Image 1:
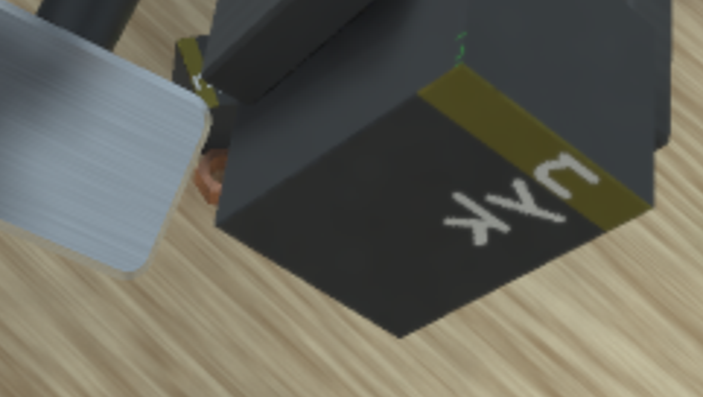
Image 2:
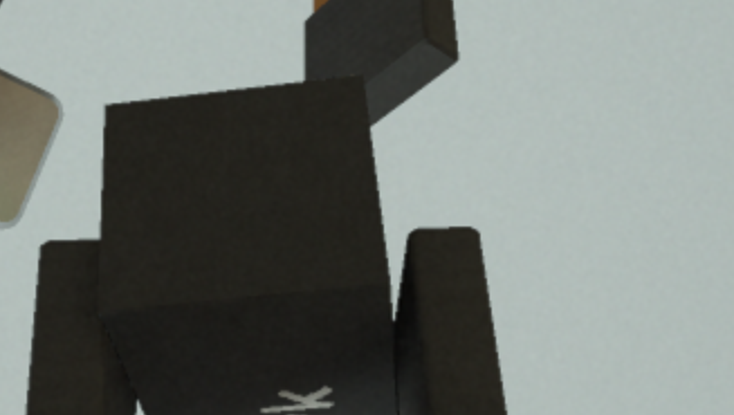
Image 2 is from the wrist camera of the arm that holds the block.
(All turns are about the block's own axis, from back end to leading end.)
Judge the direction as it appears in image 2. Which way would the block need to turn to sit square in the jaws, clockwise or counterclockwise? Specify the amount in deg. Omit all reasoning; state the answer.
clockwise, 5°

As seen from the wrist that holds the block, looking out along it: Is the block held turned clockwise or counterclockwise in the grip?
counterclockwise

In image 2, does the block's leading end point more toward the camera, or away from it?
away

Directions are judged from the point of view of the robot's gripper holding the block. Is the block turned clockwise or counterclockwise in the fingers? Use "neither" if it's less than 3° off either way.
counterclockwise
